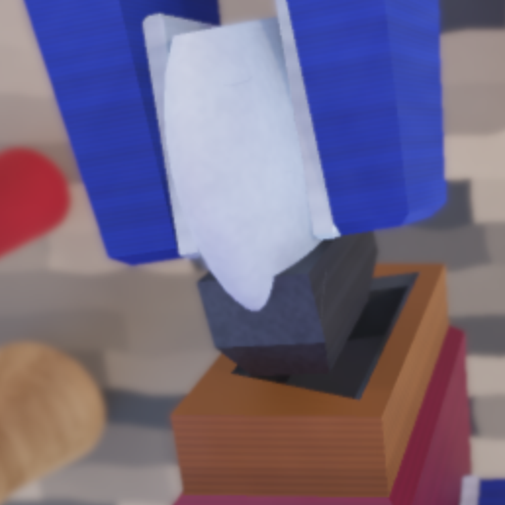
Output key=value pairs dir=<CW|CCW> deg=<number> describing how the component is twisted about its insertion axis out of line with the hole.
dir=CCW deg=4

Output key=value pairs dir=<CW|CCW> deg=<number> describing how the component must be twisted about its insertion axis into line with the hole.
dir=CW deg=4

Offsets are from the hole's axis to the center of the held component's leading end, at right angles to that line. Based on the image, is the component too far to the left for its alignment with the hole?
Yes

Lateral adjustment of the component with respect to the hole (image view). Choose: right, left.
Right

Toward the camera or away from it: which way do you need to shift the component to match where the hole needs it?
Away

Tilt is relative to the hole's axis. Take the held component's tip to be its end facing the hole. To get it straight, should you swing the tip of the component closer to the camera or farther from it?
farther

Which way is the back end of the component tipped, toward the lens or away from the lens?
Away from the lens

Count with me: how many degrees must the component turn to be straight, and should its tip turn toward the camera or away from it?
7 degrees, away from the camera.

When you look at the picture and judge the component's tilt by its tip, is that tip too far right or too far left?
The tip is too far right.

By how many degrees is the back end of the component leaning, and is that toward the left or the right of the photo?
8°, toward the left.
